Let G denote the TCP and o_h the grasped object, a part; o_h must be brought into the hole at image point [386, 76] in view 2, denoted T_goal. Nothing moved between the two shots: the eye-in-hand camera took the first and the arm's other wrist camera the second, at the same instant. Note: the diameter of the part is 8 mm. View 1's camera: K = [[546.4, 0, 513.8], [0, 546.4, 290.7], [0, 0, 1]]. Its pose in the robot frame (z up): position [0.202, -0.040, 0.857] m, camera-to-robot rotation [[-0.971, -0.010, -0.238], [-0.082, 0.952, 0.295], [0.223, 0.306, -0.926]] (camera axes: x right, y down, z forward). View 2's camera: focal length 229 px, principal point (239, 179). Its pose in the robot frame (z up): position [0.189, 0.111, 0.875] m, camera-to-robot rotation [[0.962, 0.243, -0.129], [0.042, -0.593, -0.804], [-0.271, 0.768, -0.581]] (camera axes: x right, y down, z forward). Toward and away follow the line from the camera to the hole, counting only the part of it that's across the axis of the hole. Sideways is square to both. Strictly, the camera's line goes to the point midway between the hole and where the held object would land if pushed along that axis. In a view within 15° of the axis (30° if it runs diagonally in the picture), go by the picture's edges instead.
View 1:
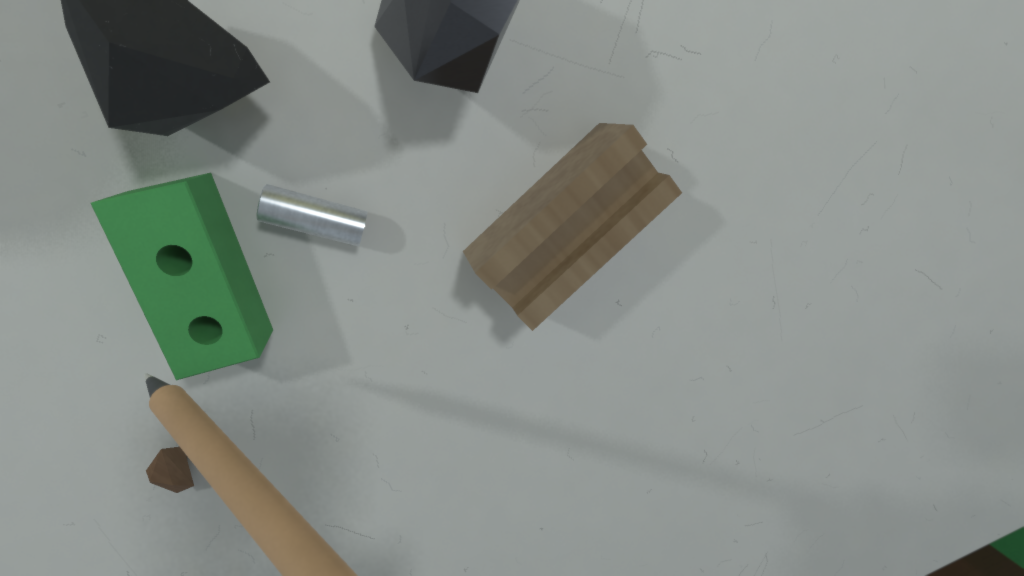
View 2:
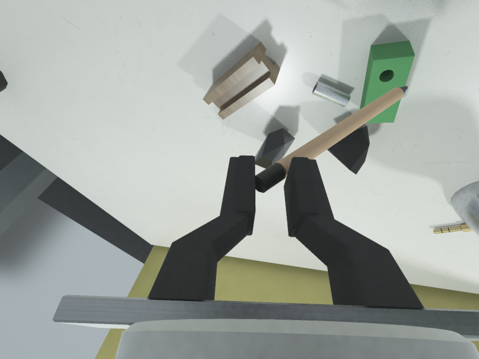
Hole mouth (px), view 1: (205, 330)
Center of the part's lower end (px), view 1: (145, 374)
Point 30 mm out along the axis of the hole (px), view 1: (168, 376)
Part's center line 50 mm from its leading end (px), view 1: (224, 465)
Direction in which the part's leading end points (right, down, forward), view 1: [-0.74, -0.28, 0.62]
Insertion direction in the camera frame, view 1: [-0.22, -0.31, 0.93]
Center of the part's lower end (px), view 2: (408, 85)
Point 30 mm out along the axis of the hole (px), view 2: (391, 99)
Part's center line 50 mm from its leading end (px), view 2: (367, 112)
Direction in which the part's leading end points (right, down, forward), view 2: [0.77, -0.48, 0.42]
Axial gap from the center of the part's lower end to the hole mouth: 18.6 mm
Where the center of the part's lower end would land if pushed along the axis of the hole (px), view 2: (404, 71)
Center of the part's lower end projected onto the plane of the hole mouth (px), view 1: (171, 346)

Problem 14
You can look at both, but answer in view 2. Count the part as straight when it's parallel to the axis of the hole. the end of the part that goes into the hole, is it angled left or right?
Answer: right

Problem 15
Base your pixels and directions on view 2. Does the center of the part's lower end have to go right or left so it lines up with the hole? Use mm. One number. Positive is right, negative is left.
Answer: -10.4

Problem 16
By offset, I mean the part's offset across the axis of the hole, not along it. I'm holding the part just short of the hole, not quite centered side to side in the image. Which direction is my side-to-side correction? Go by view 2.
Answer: Leftward.

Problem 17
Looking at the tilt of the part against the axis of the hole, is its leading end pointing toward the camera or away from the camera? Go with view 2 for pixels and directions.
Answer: Away

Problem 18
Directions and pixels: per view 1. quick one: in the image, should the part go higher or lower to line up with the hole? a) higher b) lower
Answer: a

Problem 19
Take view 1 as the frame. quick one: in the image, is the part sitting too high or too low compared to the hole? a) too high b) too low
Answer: b
